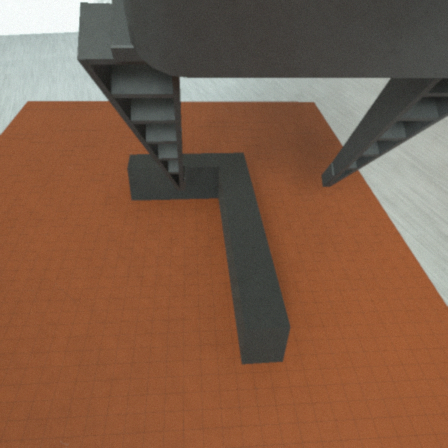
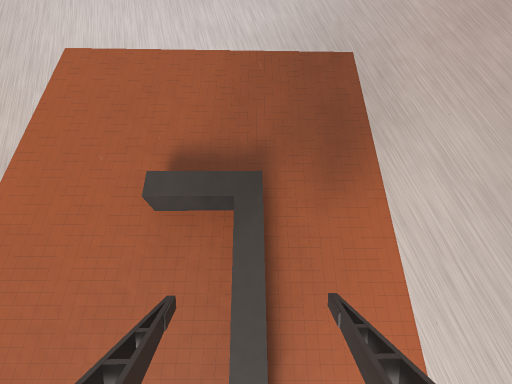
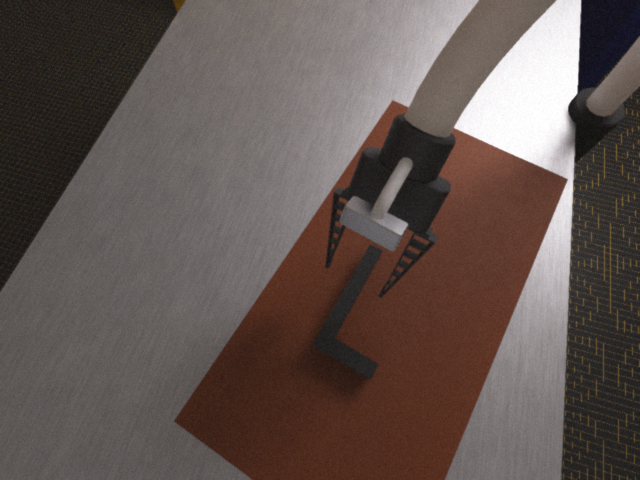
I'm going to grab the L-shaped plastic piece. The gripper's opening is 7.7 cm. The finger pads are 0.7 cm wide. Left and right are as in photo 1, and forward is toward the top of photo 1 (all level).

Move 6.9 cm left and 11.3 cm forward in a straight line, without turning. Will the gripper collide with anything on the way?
No.
